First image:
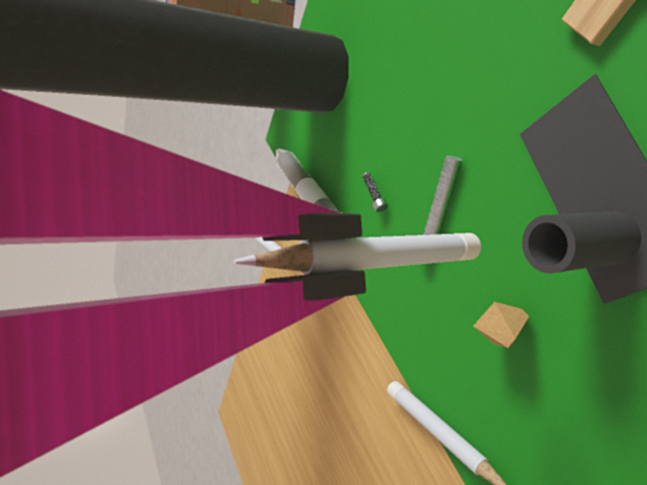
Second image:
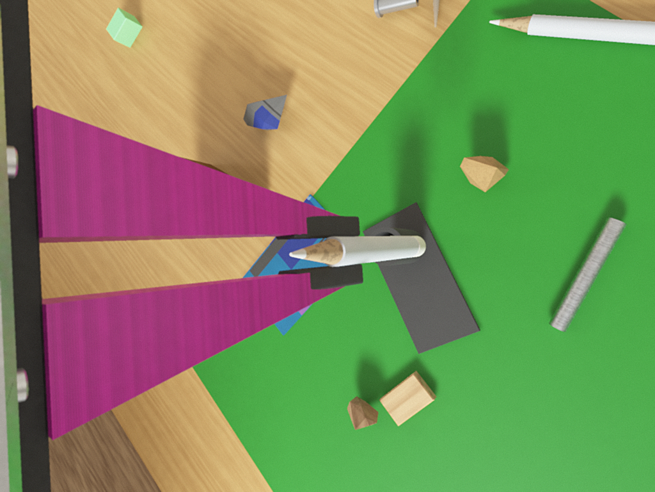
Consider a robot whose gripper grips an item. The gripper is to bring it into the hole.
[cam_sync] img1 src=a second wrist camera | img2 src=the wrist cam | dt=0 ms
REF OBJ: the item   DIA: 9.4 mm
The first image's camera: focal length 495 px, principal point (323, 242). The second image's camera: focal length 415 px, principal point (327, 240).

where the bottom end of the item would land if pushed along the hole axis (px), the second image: (424, 246)
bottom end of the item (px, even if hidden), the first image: (471, 246)
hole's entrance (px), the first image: (547, 244)

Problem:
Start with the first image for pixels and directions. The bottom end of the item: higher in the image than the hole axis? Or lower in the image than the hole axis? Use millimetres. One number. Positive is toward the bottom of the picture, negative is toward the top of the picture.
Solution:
-1.8

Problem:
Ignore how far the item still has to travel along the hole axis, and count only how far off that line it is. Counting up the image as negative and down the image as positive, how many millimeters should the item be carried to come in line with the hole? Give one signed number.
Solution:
+1.8 mm
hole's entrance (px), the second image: (384, 246)
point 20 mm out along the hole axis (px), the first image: (508, 248)
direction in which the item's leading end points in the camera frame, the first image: [0.81, -0.04, 0.59]
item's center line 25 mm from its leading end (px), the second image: (394, 247)
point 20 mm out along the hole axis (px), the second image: (370, 246)

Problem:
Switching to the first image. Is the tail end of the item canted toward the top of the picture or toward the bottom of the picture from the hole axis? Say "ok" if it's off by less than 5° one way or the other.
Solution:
ok

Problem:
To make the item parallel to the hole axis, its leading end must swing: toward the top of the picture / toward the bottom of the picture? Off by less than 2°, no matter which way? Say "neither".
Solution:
neither

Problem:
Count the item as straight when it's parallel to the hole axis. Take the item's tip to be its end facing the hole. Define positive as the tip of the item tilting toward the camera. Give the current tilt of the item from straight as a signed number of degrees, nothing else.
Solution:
-5
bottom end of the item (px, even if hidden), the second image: (416, 246)
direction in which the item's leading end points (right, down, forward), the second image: [0.54, -0.01, 0.84]
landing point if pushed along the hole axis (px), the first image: (497, 243)

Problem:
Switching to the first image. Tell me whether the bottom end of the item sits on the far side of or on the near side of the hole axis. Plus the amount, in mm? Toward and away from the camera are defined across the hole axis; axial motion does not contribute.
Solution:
20.6 mm to the far side

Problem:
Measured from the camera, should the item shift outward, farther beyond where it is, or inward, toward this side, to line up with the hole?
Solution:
Inward

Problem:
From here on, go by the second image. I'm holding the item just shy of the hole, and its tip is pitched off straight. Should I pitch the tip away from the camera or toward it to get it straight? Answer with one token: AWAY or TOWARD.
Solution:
AWAY

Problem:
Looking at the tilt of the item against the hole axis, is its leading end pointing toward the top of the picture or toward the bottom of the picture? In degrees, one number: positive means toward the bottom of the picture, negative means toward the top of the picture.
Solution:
-1
